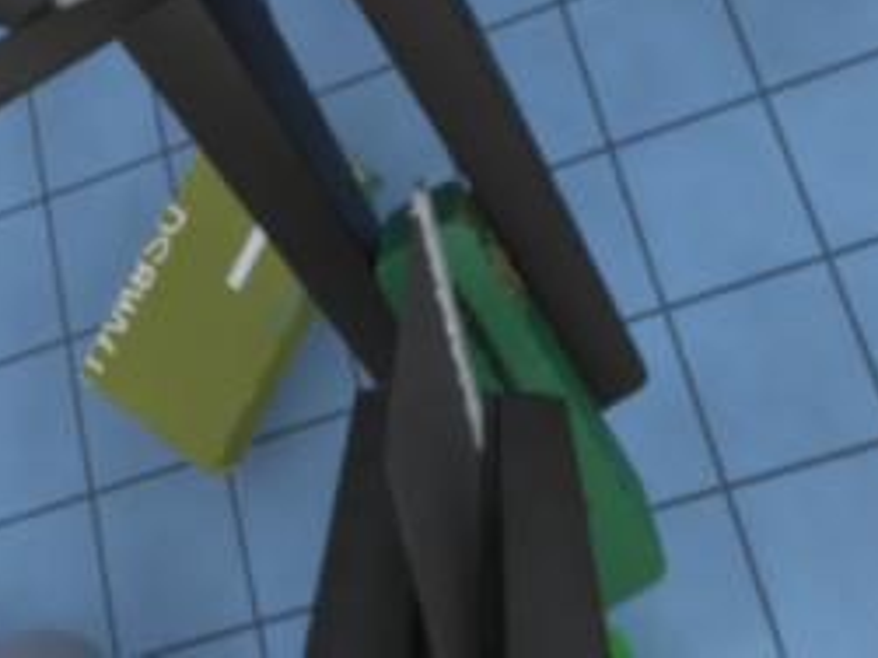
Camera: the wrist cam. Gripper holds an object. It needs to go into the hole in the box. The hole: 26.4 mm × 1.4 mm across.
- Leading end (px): (450, 301)
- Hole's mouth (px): (517, 400)
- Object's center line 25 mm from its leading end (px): (445, 426)
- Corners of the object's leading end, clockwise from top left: (416, 180), (424, 179), (484, 421), (476, 422)
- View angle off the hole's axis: 23 deg
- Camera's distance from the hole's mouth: 16.0 cm
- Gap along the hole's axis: 3 mm
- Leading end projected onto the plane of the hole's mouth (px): (450, 292)

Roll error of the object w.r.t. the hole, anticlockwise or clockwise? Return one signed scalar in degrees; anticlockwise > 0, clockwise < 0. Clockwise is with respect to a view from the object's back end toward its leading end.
-17

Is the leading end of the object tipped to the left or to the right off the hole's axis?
Right

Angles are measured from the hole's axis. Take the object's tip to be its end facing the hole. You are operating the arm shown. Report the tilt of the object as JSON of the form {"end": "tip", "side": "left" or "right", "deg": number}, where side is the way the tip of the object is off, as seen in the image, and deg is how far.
{"end": "tip", "side": "right", "deg": 2}

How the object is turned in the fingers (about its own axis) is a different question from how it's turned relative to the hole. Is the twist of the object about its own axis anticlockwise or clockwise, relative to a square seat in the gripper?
Anticlockwise

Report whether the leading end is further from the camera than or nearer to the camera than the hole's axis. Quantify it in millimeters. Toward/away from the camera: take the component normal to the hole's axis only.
12 mm nearer

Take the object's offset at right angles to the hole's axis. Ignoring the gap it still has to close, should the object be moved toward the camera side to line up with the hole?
No

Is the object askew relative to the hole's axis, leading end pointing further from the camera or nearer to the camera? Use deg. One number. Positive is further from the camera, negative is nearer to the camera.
-3

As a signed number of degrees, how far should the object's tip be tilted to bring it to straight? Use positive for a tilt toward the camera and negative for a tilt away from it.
-3°
